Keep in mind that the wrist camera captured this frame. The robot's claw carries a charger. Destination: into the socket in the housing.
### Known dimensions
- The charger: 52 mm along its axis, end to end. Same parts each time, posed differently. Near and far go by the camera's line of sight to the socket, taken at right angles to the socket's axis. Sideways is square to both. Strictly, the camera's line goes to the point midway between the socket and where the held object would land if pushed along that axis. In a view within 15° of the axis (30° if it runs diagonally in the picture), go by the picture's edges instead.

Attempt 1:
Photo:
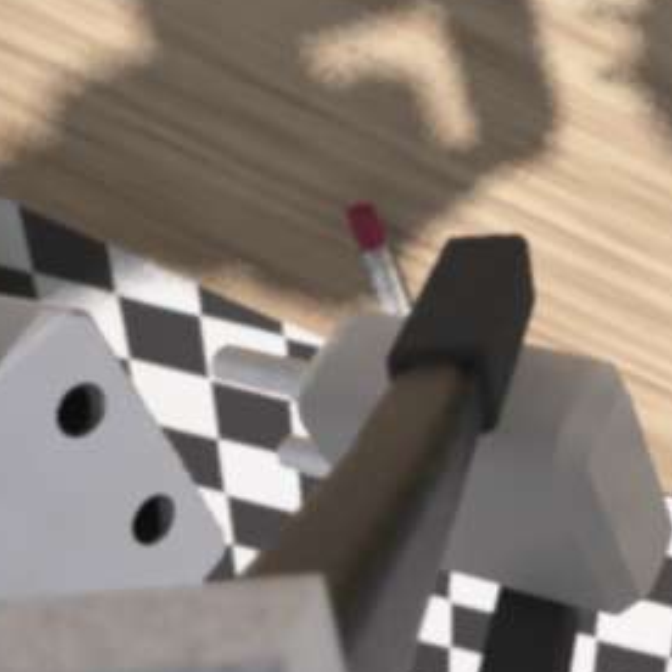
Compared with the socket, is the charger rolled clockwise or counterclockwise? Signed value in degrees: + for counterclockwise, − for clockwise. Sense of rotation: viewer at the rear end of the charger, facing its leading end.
9
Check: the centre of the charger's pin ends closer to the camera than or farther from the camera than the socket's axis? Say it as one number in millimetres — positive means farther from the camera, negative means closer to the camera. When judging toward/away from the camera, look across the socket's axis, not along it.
6.7
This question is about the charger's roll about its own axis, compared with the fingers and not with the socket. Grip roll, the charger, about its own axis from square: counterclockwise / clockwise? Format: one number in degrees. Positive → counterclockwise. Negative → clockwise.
23
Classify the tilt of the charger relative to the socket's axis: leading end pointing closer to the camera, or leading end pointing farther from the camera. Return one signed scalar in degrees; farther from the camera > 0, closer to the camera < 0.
-4
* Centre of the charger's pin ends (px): (255, 407)

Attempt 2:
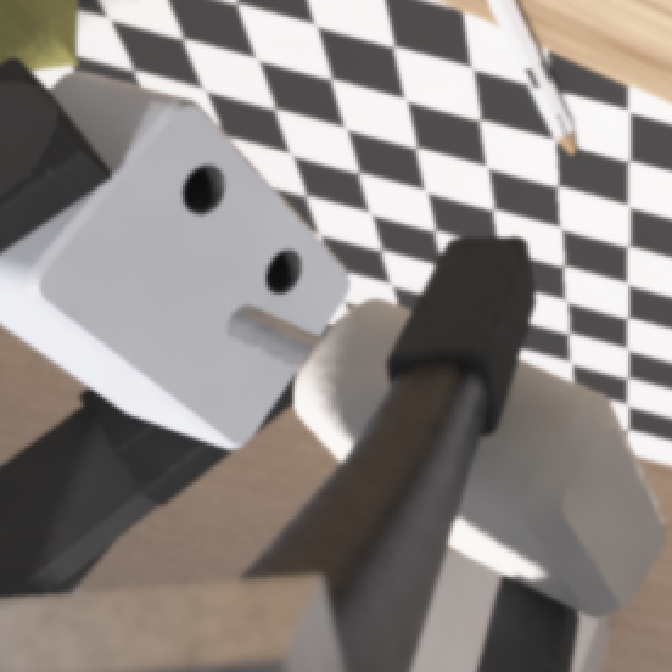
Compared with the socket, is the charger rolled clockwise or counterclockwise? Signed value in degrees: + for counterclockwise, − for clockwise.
-3
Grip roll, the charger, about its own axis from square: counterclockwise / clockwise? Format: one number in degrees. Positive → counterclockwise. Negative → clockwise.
29
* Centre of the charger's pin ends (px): (274, 360)

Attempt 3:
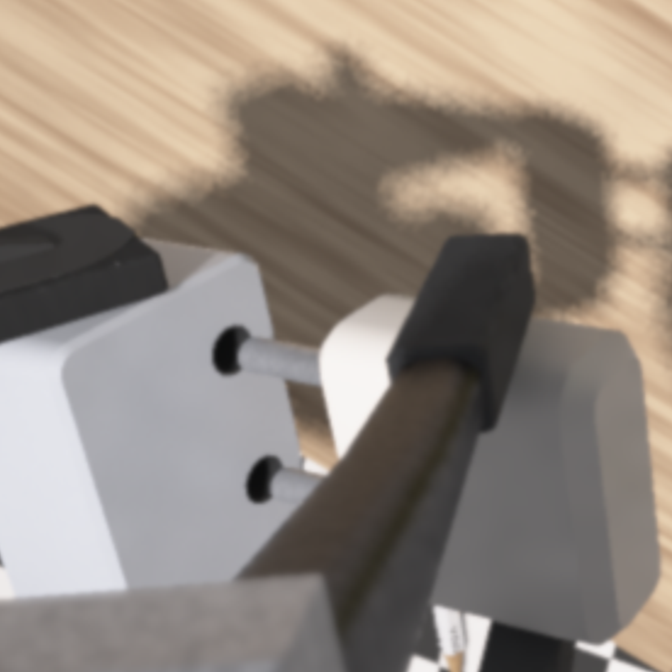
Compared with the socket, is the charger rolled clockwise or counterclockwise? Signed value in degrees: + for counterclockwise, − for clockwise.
0
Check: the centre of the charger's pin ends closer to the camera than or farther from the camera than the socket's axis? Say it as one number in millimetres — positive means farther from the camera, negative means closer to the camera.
0.0
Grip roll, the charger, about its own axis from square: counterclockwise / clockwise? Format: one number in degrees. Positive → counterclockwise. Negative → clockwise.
0
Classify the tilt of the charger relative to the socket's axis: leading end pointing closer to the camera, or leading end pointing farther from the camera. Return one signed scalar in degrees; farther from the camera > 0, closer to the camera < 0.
0
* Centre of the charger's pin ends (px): (265, 419)

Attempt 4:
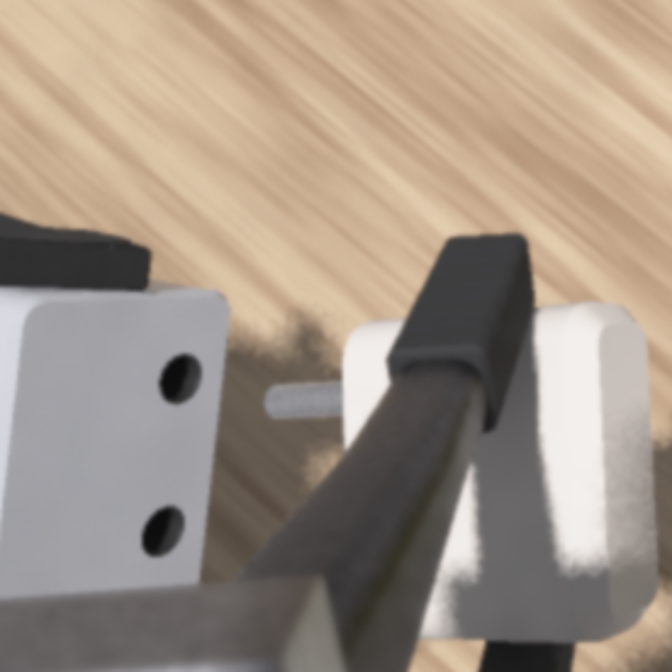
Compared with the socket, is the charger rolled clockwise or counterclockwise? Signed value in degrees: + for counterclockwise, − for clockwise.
-2
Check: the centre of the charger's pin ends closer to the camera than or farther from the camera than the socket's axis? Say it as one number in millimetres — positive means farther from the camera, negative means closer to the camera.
7.9
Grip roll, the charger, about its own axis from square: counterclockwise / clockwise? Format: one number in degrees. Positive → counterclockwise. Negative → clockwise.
-27
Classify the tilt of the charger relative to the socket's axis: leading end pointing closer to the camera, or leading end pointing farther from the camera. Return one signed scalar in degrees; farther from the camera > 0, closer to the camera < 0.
7
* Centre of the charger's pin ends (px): (276, 477)

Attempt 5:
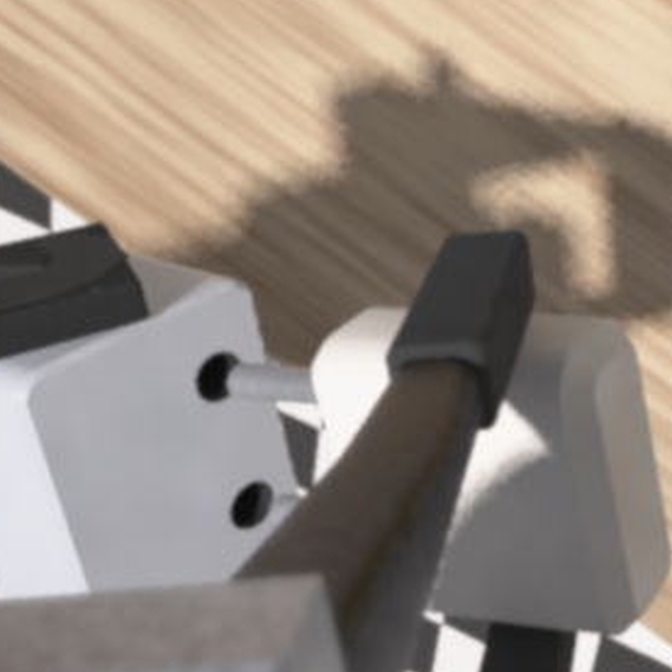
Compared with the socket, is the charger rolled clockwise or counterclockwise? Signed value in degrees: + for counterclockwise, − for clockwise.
1
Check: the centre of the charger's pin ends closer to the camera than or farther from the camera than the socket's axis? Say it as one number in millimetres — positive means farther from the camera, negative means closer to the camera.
0.4
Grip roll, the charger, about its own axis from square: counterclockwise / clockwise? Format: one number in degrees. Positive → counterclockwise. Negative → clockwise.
0
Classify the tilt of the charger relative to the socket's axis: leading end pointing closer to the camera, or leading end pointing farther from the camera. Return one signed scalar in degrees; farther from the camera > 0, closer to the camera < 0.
-5
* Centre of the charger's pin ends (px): (259, 447)

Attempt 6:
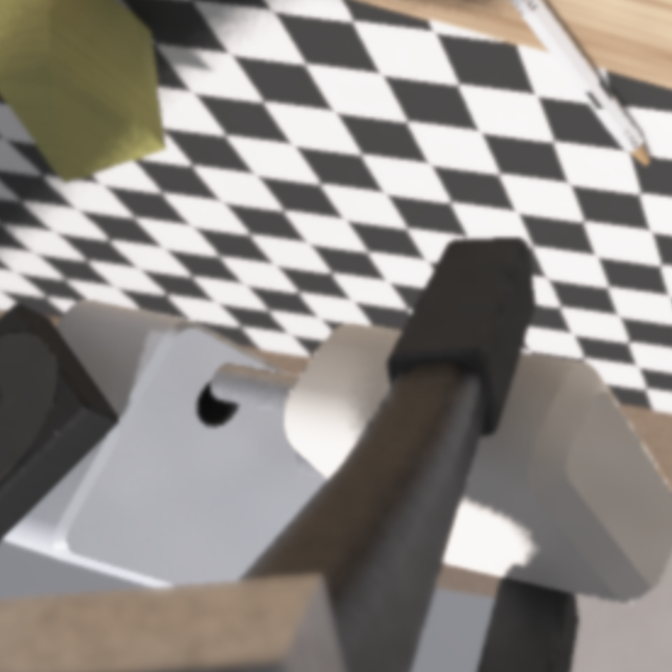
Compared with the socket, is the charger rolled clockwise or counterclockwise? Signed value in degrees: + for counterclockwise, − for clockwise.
-11
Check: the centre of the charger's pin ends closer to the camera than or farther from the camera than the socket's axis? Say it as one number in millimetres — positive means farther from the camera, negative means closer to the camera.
-4.9
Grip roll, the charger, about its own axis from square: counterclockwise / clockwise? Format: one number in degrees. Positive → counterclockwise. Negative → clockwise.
29
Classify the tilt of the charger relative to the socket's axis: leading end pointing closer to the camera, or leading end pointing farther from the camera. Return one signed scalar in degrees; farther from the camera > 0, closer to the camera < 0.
-4
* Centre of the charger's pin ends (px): (265, 419)

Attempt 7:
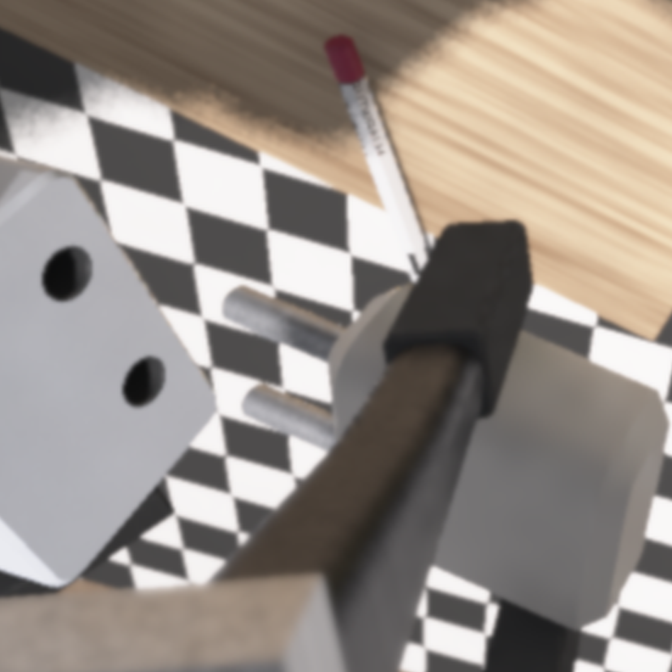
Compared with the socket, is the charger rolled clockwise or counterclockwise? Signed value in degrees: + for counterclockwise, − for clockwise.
-3
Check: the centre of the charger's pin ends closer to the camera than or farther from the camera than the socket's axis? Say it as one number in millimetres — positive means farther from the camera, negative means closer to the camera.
6.0
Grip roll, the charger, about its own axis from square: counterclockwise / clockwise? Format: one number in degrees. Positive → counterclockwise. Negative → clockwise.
18
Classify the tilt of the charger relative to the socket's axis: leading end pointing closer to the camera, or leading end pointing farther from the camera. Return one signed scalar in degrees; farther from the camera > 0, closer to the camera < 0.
-13
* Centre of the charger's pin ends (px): (241, 351)
